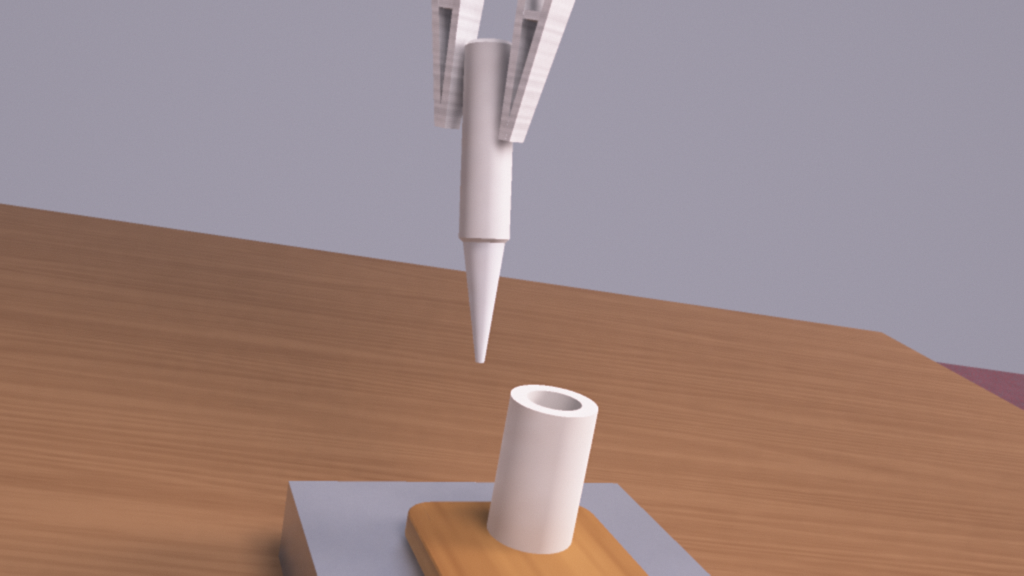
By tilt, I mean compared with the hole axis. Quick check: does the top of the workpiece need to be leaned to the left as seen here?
No.
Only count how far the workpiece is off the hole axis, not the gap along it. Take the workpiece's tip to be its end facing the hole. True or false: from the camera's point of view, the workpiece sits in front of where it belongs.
False
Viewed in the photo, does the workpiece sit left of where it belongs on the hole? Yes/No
Yes
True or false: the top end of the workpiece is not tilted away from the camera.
False
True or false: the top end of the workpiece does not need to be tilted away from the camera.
True
